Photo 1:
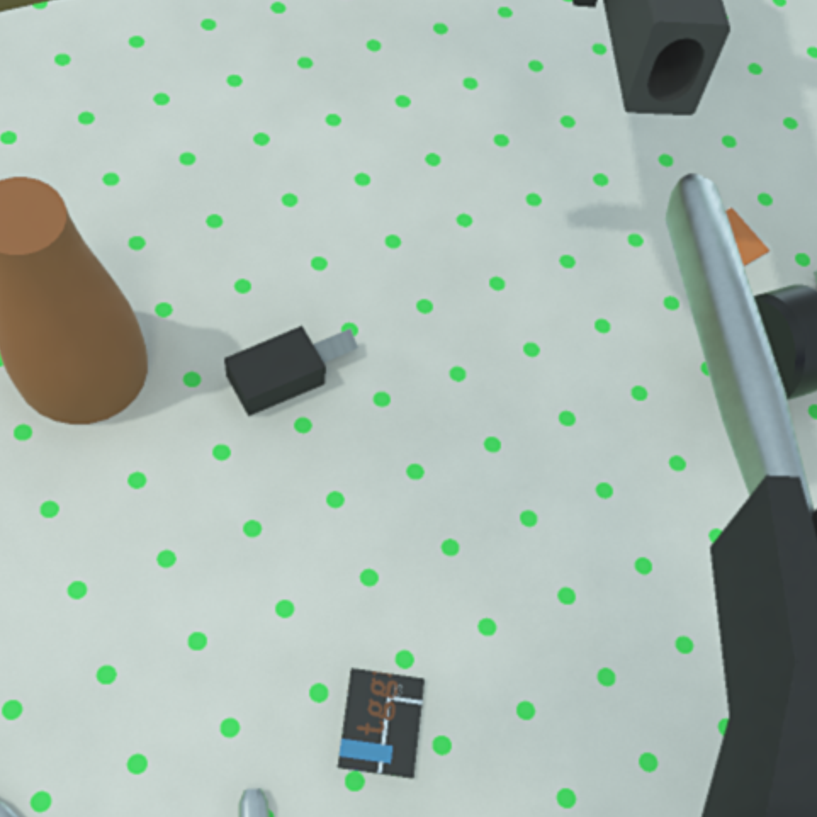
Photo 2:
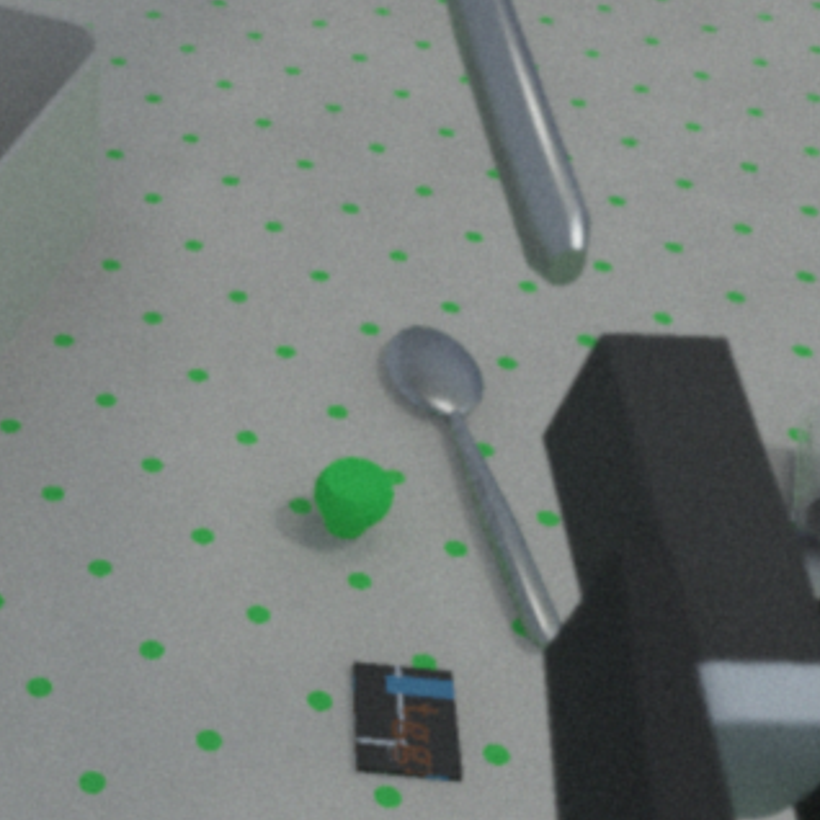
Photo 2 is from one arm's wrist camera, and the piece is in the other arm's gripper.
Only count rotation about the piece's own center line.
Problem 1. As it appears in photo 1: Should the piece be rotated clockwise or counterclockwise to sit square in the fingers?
counterclockwise
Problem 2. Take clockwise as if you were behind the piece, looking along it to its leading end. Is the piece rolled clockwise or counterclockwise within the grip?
clockwise
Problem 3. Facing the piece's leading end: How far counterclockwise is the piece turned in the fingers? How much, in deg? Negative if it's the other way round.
+11
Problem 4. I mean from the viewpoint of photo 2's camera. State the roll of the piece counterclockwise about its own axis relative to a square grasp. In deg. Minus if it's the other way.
+11
